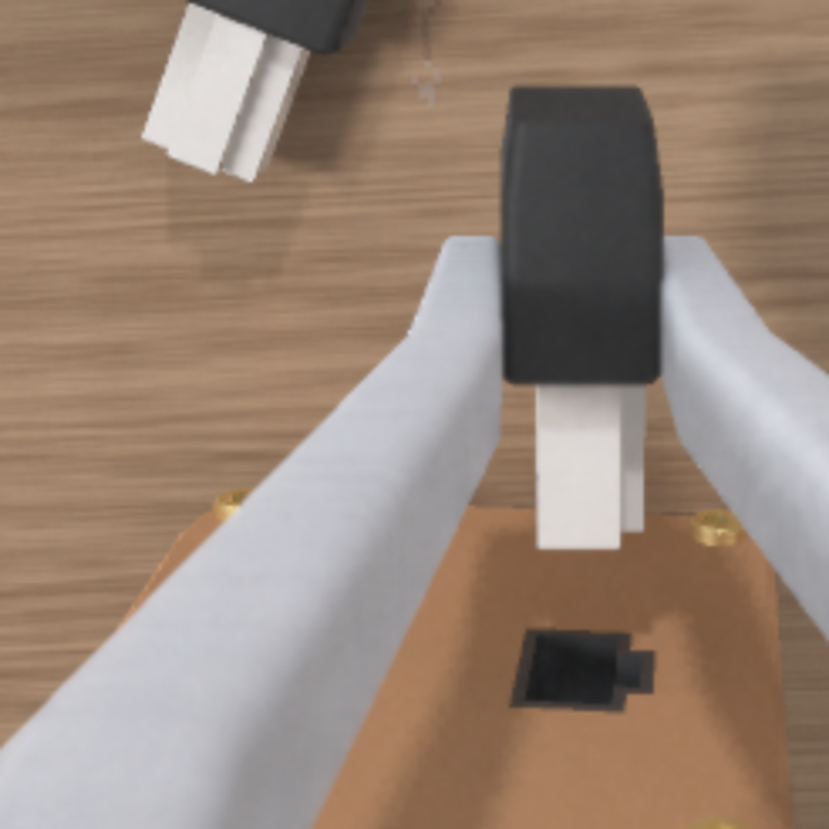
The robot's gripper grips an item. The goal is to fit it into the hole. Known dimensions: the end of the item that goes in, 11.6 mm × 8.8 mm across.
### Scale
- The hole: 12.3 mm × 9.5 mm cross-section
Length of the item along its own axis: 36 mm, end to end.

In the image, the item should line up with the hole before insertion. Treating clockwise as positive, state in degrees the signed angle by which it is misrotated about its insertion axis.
-6°
